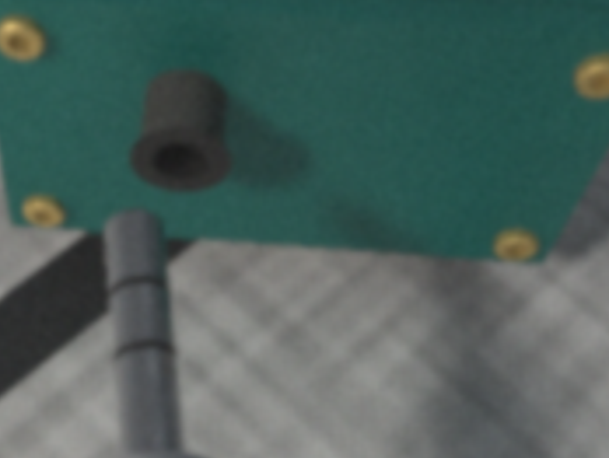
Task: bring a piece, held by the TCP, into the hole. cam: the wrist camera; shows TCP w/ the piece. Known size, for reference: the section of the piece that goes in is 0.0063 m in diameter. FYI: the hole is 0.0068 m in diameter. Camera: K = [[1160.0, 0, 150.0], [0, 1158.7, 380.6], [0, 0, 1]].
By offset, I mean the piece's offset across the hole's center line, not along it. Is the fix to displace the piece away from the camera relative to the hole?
Yes
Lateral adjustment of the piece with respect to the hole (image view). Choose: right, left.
Right
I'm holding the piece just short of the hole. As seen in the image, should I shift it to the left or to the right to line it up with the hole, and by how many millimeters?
To the right, 4.5 mm
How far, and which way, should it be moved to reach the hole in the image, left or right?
4.5 mm right
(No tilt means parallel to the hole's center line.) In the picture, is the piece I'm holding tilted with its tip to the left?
Yes
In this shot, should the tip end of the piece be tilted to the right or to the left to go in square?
It should be tilted to the right.
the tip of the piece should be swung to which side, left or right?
right
